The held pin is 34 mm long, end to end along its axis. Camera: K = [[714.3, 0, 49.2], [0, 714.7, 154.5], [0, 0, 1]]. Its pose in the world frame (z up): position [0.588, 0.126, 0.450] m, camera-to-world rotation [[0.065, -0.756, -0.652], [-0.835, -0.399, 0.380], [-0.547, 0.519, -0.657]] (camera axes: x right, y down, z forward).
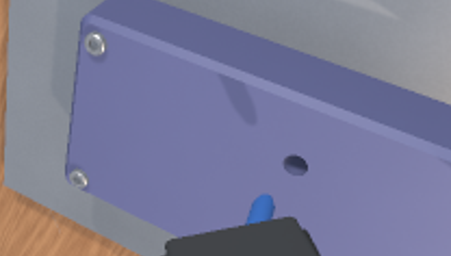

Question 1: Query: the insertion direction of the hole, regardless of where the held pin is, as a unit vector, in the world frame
[0.00, 0.00, -1.00]
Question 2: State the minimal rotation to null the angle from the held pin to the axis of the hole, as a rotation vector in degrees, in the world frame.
[-9, -5, 0]
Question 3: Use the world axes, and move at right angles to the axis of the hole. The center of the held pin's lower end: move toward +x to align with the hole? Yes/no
yes
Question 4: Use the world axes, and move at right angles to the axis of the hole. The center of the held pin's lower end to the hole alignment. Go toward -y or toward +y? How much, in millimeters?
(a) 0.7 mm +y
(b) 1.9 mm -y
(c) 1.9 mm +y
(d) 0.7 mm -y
b
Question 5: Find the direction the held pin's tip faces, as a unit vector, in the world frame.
[-0.09, 0.15, -0.98]
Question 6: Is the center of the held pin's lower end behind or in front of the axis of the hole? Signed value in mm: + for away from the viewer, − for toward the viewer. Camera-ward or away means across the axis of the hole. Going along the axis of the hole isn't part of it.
2.9
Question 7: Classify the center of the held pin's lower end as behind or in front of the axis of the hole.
behind
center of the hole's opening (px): [295, 165]
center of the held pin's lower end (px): [265, 199]
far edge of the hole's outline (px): [290, 174]
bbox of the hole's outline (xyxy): [283, 155, 308, 176]
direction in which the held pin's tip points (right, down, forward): [0.41, -0.50, 0.76]
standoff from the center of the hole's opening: 10.6 mm
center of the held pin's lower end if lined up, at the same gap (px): [278, 193]
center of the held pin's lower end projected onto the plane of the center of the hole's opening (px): [283, 171]
